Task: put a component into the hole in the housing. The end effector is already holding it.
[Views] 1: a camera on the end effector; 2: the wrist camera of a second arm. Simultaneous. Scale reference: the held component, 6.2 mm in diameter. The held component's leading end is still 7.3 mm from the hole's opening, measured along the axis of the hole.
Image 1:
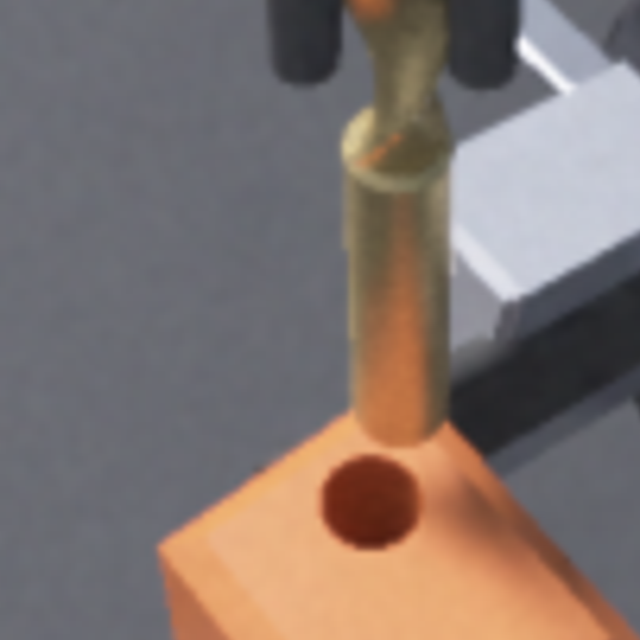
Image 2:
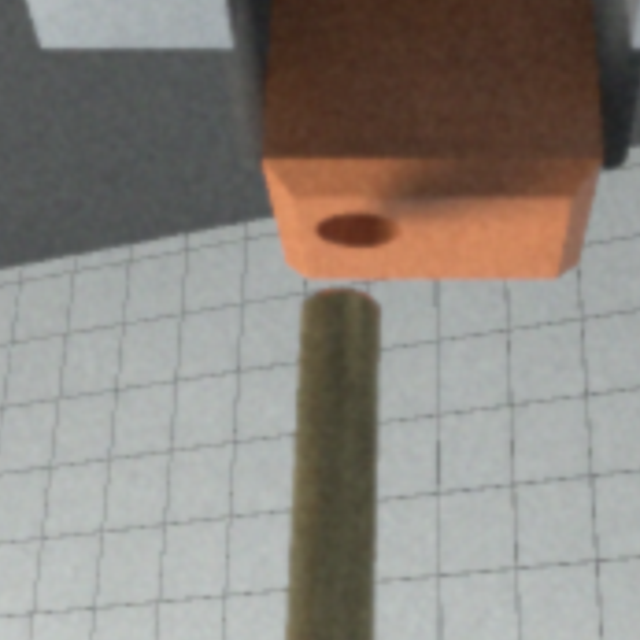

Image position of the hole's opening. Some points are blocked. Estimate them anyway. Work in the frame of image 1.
[371, 502]
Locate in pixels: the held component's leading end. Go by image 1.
[400, 410]
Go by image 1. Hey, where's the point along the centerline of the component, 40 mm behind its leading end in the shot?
[398, 31]
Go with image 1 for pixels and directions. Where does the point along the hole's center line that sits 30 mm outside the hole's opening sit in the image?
[365, 257]
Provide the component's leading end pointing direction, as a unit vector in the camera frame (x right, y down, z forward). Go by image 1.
[0.02, 0.61, 0.79]
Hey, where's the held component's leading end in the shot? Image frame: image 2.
[341, 300]
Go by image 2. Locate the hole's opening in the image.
[358, 230]
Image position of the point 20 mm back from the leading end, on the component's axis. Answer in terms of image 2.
[332, 566]
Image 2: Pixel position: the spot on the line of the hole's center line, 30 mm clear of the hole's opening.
[347, 615]
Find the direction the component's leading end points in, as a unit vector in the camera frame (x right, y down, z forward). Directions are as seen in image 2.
[0.00, -0.87, 0.49]
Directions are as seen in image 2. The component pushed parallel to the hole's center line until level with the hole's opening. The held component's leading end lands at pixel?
[344, 214]
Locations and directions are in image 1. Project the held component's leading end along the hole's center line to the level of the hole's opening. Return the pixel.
[400, 464]
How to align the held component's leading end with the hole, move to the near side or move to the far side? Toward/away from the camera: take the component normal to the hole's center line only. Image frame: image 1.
near side
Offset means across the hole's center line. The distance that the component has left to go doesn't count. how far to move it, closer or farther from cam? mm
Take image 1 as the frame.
closer, 2.8 mm
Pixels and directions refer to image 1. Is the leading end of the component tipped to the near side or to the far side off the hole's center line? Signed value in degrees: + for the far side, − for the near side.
0
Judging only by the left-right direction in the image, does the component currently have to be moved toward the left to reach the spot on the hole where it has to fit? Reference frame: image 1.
Yes
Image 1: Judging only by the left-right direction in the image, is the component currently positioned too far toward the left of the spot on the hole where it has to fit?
No
